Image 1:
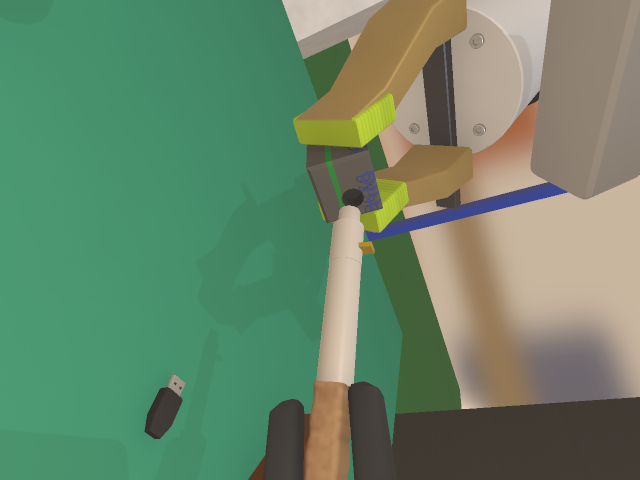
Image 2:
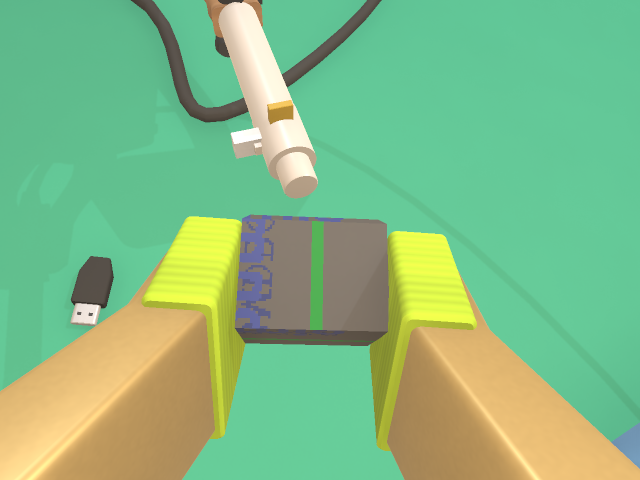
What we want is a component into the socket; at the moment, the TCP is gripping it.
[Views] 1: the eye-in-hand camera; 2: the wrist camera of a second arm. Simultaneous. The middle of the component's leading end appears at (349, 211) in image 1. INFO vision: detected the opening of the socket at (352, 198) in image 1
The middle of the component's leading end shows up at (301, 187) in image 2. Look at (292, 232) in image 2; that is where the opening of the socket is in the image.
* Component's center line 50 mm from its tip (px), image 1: (332, 405)
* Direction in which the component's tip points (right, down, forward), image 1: [0.11, -0.85, 0.51]
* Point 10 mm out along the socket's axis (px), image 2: (294, 173)
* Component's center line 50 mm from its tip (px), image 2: (233, 9)
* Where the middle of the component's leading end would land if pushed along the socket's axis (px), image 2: (300, 235)
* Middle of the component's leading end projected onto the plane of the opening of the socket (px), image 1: (347, 196)
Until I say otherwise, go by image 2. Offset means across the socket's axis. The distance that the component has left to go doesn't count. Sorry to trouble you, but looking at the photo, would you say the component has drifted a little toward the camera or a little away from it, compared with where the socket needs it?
away
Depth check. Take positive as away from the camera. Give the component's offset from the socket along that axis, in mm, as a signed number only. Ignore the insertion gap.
+1.3
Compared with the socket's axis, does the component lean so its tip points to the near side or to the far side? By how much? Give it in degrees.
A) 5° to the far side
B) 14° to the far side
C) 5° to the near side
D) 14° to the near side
D
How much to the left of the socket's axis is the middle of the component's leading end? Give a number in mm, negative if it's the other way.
-1.2
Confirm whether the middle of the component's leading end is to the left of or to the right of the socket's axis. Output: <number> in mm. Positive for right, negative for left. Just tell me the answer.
1.2
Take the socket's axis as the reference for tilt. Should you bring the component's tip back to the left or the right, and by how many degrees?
The left, 18°
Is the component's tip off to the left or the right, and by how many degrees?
The right, 18°
